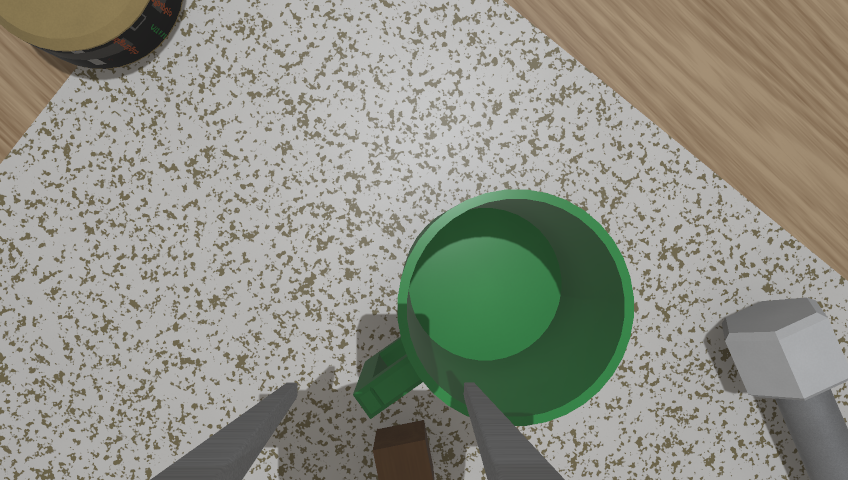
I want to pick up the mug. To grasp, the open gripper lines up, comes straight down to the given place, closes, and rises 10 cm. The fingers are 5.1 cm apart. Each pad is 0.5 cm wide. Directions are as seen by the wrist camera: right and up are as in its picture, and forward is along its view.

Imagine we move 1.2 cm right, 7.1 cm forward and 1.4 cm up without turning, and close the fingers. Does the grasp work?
Yes.

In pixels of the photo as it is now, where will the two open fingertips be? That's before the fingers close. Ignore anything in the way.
(363, 310) and (477, 310)
